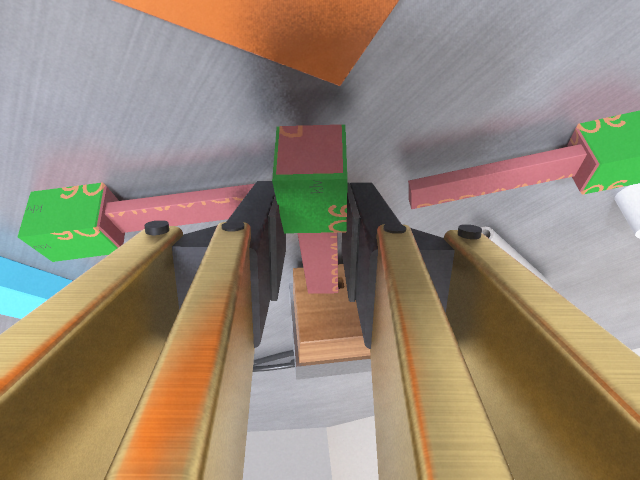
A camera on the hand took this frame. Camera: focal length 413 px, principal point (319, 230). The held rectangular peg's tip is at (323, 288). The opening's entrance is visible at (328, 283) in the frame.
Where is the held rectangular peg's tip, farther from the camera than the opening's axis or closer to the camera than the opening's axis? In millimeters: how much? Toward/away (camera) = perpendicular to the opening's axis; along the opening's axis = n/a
Closer, 9 mm
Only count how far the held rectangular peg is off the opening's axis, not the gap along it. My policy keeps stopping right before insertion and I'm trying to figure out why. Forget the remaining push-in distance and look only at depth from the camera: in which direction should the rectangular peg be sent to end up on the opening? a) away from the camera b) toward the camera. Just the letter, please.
a
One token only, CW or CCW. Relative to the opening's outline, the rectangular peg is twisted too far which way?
CW
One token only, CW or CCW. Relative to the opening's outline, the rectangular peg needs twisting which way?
CCW
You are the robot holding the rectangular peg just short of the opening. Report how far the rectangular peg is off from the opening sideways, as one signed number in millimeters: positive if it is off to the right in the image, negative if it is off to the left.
-2 mm
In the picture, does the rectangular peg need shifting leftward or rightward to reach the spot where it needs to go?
It needs shifting rightward.
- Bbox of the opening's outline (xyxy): [313, 276, 344, 291]
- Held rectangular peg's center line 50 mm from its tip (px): (317, 224)
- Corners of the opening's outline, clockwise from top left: (313, 279), (342, 276), (344, 288), (314, 291)
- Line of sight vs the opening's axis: 24°
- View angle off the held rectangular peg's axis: 24°
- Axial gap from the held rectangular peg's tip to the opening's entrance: 16 mm
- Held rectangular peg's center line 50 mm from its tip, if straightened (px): (332, 226)
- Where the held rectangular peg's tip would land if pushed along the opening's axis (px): (321, 301)
